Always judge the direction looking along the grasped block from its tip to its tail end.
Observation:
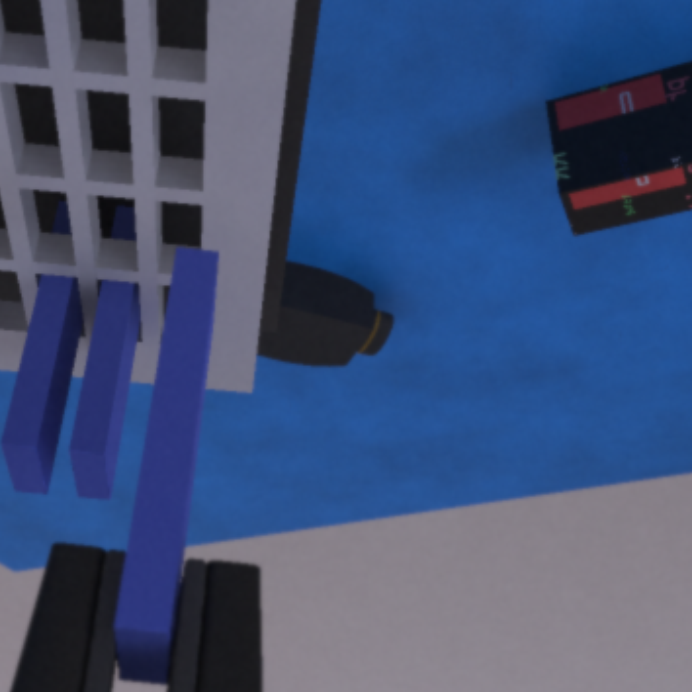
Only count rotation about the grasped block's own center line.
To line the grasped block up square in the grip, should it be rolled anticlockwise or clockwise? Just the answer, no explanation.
anticlockwise
